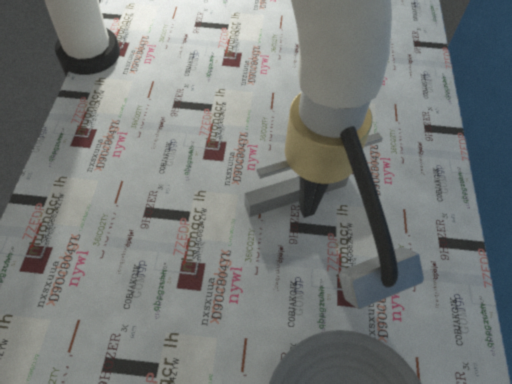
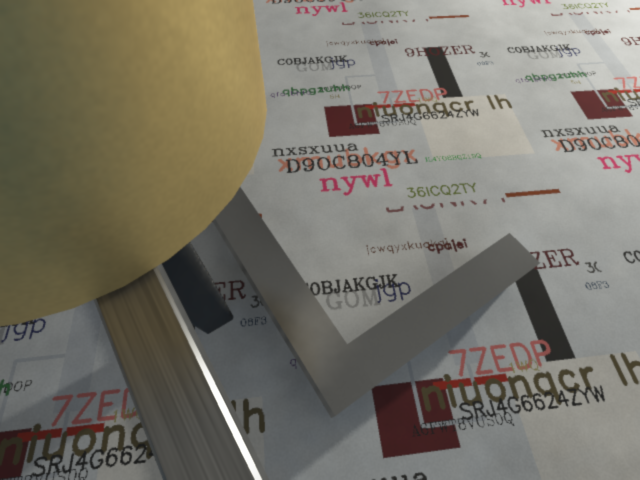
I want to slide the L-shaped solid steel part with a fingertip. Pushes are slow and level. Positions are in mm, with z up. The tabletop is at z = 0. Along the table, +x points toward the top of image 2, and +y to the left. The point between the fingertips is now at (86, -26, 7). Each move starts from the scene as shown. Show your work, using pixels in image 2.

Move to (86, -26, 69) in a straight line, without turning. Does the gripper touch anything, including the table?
Path of the gripper's tip: (214, 314) to (166, 256)
Height above the table: 7 mm to 69 mm
Nothing is in the way.
Answer: No.

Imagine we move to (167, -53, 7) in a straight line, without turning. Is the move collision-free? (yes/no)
Path of the gripper's tip: (214, 314) to (282, 173)
Height above the table: 7 mm to 7 mm
After 18 mm, a finger hits the L-shaped solid steel part at (245, 267).
Answer: no

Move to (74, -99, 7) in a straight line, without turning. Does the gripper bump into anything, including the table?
Path of the gripper's tip: (214, 314) to (376, 342)
Height above the table: 7 mm to 7 mm
After 19 mm, a finger hits the L-shaped solid steel part at (273, 314).
Answer: Yes

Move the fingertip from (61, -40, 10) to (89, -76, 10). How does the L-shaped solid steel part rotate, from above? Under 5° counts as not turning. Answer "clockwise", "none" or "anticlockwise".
Center of mass: (339, 290)
Path: (239, 371) to (323, 306)
Looking along the push, its line passes 1 mm right of the center of mass.
That leaves almost no lever to turn it.
Answer: none

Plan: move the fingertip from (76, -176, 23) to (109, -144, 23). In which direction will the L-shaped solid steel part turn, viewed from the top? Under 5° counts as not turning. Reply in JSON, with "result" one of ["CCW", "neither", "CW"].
Center of mass: (339, 290)
Path: (566, 328) to (474, 255)
Looking along the push, its line passes 54 mm right of the center of mass.
Pushing on the right turns it counterclockwise.
Answer: {"result": "CCW"}

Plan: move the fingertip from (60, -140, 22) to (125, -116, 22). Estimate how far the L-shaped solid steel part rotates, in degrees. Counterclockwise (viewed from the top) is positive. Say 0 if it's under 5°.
Center of mass: (339, 290)
Path: (488, 369) to (408, 226)
Looking along the push, its line passes 41 mm right of the center of mass.
Pushing on the right turns it counterclockwise.
Answer: 31
